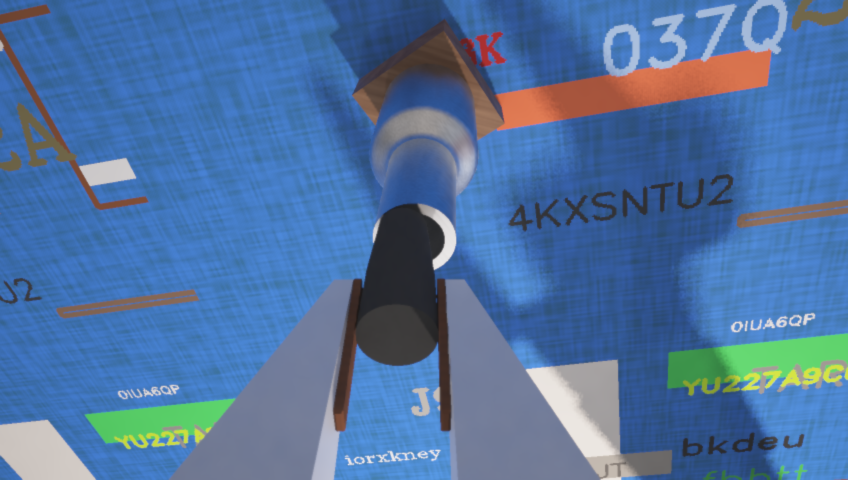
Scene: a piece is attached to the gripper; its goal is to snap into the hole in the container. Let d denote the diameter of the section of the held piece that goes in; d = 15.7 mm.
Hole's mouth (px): (414, 239)
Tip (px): (403, 228)
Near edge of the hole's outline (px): (417, 213)
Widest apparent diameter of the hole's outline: 62 px
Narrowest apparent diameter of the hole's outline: 51 px
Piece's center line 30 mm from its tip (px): (398, 305)
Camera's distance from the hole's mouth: 15.1 cm
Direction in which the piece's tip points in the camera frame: [0.00, -0.56, 0.83]
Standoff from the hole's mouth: 0 mm
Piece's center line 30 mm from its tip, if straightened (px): (392, 303)
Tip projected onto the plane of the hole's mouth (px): (403, 227)
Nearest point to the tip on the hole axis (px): (414, 240)
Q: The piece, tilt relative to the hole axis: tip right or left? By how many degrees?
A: Left, 2.8 degrees
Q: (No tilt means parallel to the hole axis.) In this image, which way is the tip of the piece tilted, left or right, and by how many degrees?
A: Left, 2.8 degrees
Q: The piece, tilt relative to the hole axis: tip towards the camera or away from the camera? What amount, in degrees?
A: Towards, 0.6 degrees
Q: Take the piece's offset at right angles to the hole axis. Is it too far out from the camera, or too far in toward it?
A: Too far in toward the camera, 3 mm.
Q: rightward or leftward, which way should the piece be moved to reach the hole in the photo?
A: rightward
